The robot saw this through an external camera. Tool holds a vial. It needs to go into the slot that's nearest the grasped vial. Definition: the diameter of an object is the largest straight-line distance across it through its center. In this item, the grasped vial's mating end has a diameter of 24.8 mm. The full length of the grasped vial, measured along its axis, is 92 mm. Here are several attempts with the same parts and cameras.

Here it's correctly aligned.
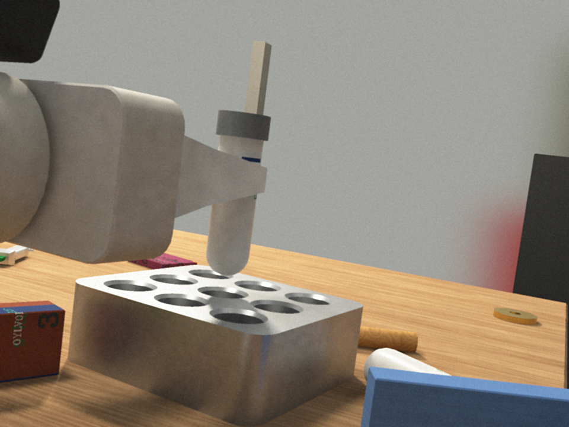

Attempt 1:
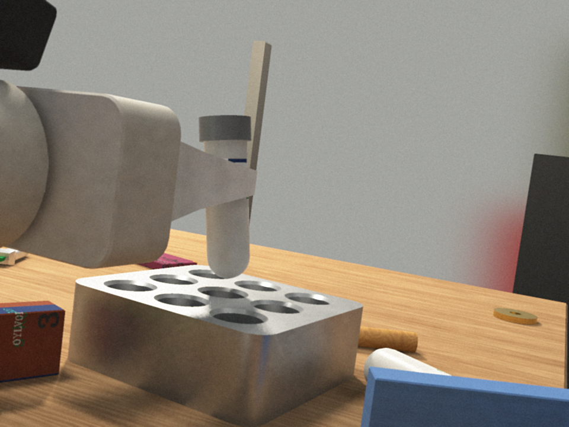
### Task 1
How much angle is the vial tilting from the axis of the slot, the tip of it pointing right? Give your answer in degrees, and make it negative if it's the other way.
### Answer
+8.4
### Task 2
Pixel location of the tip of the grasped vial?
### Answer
[229, 277]

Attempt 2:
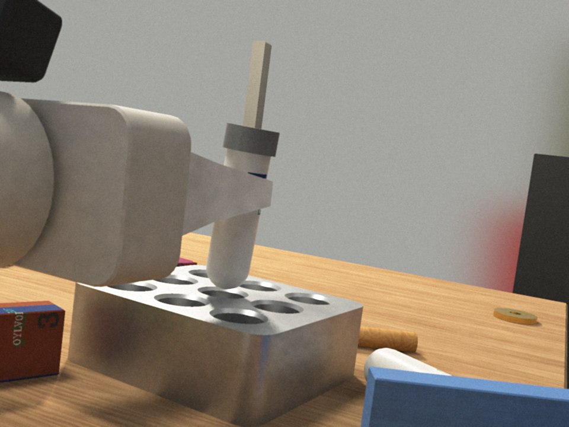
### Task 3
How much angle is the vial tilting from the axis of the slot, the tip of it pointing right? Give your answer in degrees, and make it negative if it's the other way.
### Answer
-3.3
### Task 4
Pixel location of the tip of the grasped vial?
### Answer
[224, 288]

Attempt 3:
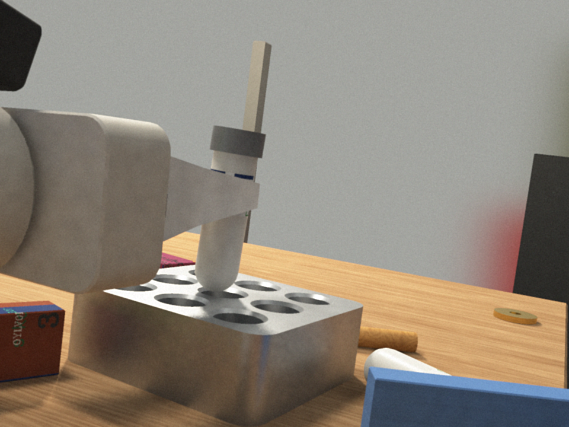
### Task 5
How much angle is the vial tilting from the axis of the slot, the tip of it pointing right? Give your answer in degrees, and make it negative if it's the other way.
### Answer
-2.4
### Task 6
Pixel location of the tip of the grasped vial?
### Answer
[213, 290]
